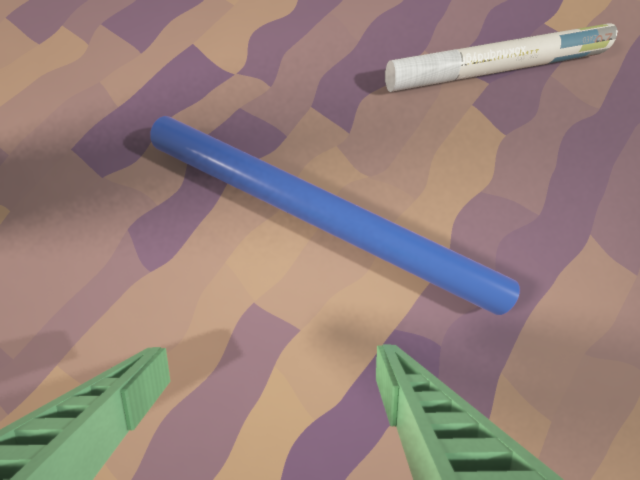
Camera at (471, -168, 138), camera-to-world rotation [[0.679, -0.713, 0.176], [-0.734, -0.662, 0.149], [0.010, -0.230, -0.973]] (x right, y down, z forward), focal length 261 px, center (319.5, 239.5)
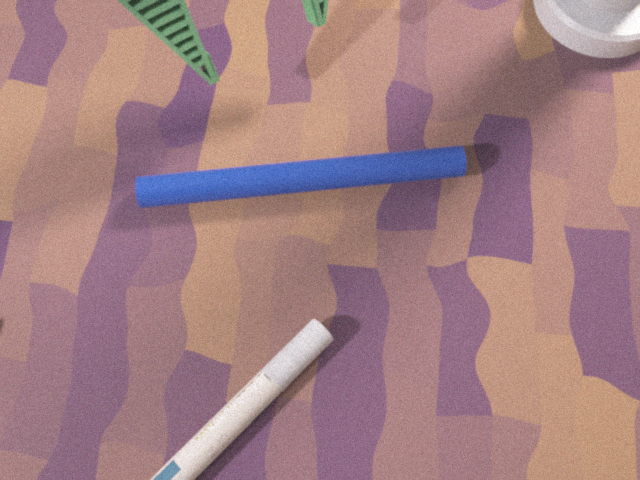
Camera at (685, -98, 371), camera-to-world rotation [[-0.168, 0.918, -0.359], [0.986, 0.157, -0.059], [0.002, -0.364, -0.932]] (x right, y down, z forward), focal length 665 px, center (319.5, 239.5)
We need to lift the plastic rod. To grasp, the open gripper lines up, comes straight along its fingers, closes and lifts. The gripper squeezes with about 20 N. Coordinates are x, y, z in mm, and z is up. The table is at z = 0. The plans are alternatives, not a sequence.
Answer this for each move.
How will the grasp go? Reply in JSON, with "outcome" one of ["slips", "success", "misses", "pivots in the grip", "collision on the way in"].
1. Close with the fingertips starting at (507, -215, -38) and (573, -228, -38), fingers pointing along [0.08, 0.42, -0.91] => {"outcome": "collision on the way in"}
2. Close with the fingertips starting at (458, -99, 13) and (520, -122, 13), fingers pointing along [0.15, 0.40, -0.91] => {"outcome": "slips"}
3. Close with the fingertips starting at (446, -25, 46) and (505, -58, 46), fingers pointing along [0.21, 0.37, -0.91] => {"outcome": "misses"}
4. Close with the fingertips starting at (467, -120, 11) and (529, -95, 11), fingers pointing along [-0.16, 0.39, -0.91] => {"outcome": "success"}
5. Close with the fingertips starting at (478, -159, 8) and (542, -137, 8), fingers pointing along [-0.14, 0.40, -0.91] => {"outcome": "success"}
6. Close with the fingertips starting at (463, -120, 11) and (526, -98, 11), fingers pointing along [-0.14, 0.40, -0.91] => {"outcome": "success"}
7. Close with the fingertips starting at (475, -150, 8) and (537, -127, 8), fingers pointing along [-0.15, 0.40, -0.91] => {"outcome": "success"}
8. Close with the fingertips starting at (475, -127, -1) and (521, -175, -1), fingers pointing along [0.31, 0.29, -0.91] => {"outcome": "collision on the way in"}
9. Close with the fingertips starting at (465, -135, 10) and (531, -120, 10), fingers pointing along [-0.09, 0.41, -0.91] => {"outcome": "success"}
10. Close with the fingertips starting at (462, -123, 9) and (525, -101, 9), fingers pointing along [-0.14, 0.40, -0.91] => {"outcome": "success"}
